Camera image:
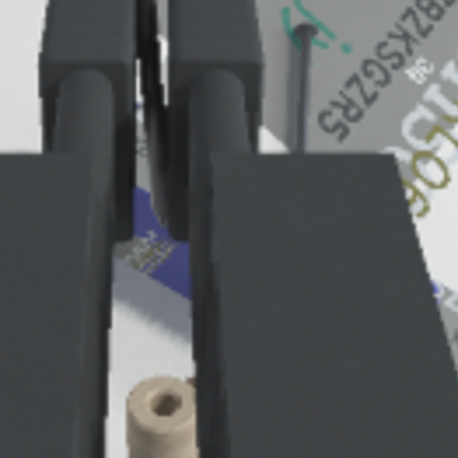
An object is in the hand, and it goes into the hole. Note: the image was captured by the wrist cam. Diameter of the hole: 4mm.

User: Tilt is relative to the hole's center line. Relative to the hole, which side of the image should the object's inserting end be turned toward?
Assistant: Left

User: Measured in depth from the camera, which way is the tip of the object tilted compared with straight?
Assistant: Away from the camera

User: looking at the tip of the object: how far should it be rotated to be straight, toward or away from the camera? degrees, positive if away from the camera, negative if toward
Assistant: -4°

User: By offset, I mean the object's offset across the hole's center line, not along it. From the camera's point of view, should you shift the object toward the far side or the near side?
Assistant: The near side
